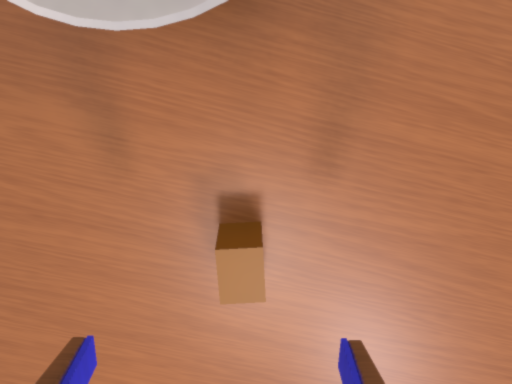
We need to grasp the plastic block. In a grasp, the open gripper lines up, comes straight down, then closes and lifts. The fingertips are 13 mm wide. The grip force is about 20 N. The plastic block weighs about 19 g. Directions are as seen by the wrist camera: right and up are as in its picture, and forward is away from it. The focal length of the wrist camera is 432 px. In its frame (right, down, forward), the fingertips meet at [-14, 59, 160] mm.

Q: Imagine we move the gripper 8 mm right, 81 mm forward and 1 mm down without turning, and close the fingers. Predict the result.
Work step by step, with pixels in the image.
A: Open fingertips: [163, 298] and [324, 300]
Their height above the table: 9 mm
Way in: clear.
Between the pads: nothing. They close 5 mm to the side of it.
Answer: The fingers miss it, and close on air.
